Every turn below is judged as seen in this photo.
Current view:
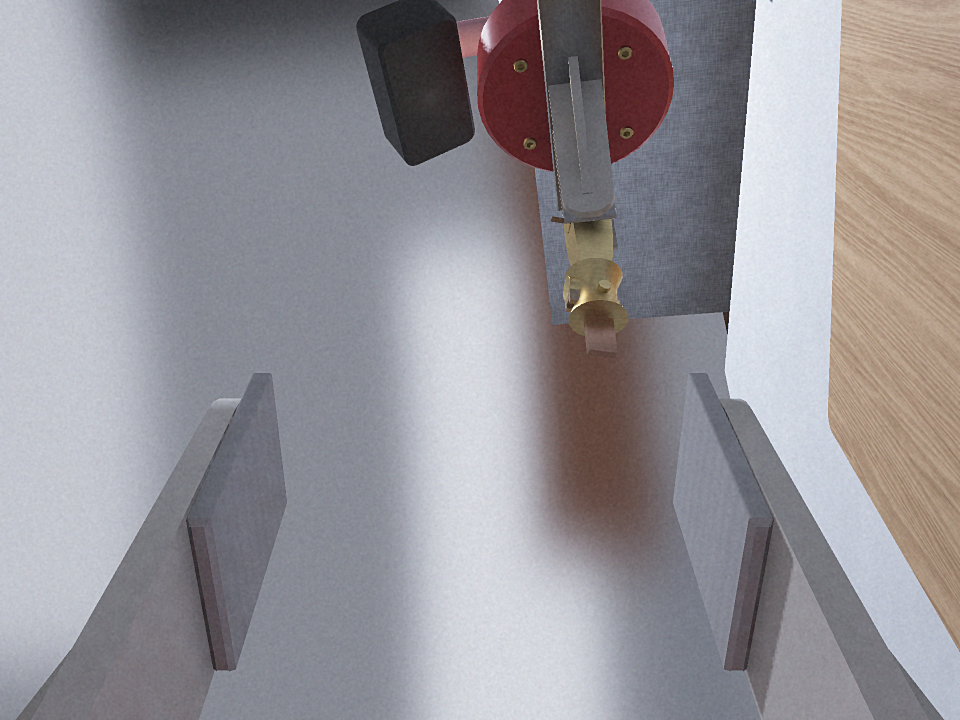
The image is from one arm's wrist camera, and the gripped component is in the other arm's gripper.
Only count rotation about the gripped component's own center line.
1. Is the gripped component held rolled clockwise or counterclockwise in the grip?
Clockwise
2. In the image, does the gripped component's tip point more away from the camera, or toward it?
Toward
